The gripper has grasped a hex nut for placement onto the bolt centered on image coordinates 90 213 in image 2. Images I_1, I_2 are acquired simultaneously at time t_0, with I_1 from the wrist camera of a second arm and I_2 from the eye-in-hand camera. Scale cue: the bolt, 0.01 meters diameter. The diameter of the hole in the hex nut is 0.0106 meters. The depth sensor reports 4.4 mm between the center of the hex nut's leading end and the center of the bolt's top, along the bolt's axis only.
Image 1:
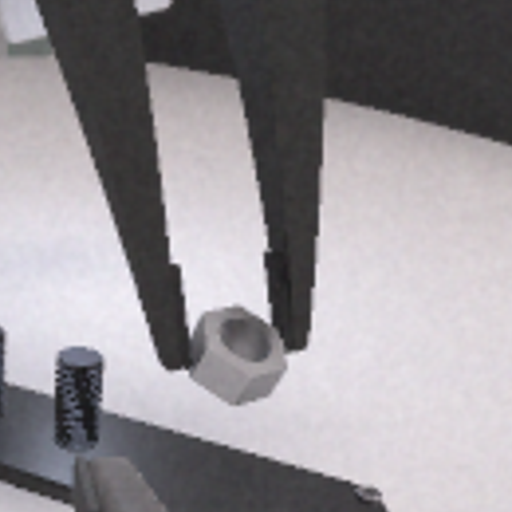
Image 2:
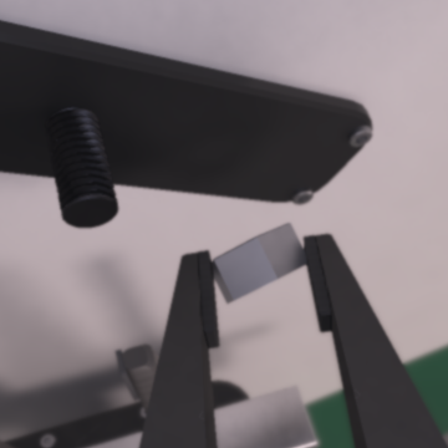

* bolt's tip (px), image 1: (80, 355)
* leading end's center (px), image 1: (227, 370)
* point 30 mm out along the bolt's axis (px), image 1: (86, 211)
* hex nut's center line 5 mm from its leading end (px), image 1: (237, 352)
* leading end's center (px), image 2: (247, 243)
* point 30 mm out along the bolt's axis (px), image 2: (125, 377)
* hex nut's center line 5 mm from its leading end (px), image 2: (259, 267)
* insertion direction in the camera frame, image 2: [-0.26, -0.87, 0.42]
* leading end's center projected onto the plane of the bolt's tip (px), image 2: (241, 224)
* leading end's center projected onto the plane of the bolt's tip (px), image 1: (224, 391)

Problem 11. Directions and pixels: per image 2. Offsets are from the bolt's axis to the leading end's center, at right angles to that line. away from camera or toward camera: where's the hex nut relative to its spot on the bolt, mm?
away from camera, 16 mm

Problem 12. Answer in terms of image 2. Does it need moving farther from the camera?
No.

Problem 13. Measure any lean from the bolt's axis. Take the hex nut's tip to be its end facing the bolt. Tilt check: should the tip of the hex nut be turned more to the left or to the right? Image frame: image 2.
right

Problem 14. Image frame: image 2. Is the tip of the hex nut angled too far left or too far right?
Too far left

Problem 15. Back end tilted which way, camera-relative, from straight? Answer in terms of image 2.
Away from the camera.

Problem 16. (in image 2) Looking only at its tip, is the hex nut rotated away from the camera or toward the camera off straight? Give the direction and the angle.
Toward the camera, 22.8°
